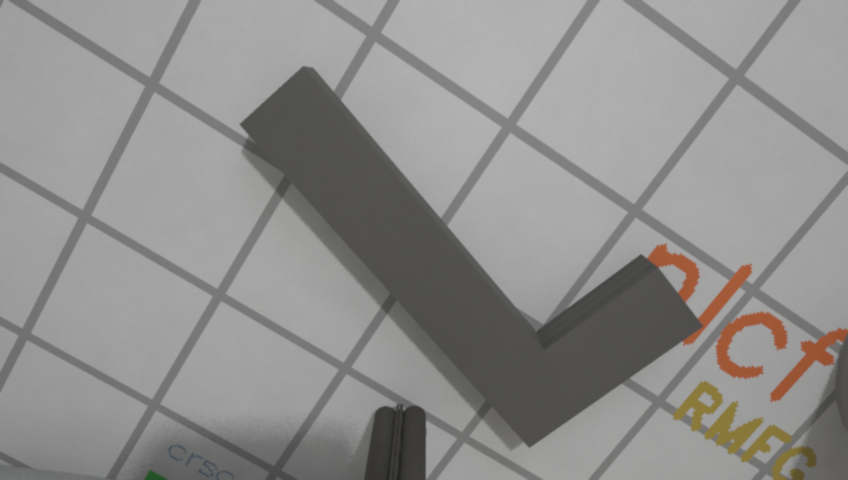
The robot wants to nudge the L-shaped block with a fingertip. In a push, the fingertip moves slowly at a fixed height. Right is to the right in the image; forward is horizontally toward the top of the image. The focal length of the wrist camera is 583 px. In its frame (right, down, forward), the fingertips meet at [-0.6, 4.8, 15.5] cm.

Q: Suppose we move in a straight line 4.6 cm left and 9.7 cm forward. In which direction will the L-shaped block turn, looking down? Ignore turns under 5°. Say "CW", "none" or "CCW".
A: none

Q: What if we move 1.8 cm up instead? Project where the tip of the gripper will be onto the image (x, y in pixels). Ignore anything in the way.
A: [397, 464]

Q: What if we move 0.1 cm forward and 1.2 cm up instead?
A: [398, 442]
